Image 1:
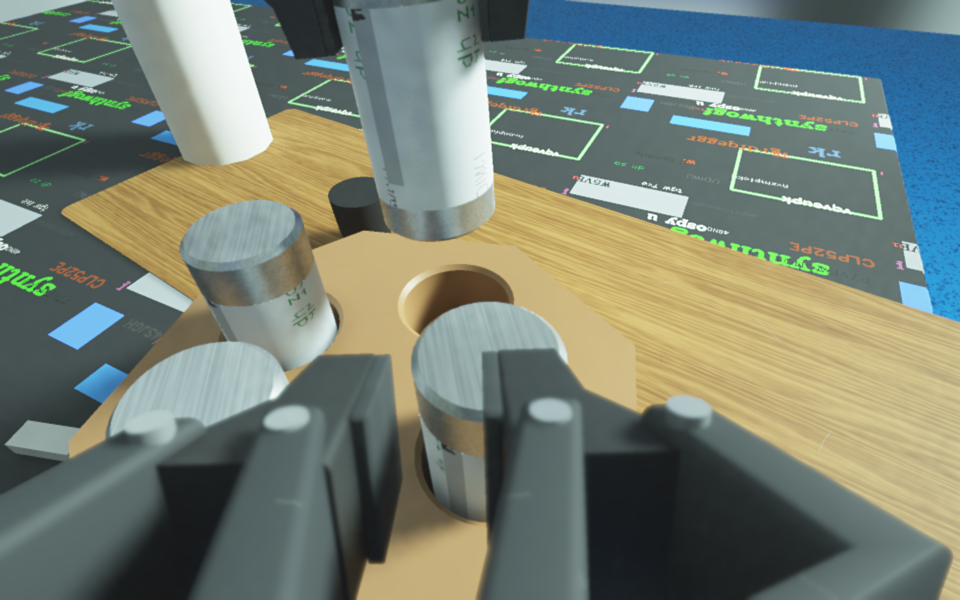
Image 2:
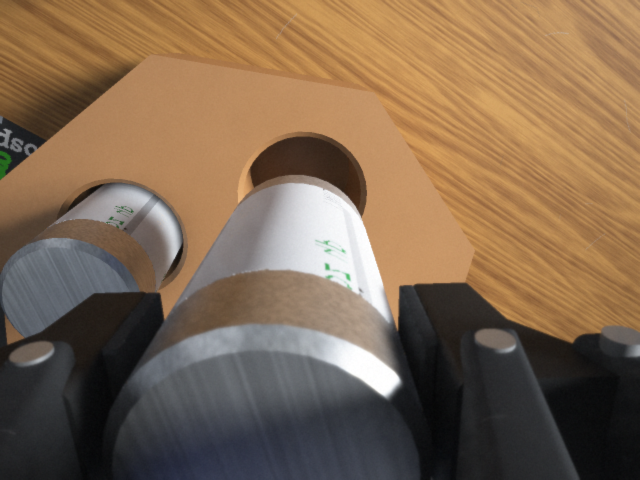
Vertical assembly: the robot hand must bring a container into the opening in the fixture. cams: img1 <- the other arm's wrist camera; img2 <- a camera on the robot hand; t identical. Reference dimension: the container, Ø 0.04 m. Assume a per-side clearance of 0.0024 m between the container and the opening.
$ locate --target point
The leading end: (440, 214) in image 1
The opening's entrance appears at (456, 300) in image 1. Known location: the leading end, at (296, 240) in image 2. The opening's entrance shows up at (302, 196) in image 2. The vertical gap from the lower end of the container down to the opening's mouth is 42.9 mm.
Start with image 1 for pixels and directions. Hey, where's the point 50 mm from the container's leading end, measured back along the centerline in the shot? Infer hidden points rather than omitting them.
(417, 68)

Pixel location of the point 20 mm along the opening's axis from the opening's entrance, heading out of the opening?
(453, 263)

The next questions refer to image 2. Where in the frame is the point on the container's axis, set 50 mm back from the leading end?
(286, 326)

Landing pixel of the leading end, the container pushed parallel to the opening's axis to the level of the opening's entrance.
(294, 197)

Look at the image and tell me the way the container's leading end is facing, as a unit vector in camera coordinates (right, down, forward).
[-0.01, -0.33, 0.95]

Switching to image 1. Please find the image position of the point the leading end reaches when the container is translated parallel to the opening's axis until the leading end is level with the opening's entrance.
(448, 300)

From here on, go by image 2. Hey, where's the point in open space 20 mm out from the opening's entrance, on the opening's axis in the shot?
(304, 214)

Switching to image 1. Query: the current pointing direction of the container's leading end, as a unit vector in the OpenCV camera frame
[0.09, 0.77, 0.63]

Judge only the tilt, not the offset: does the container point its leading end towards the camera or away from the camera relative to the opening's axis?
towards

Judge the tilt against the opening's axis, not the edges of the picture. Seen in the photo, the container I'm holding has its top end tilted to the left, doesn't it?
Yes
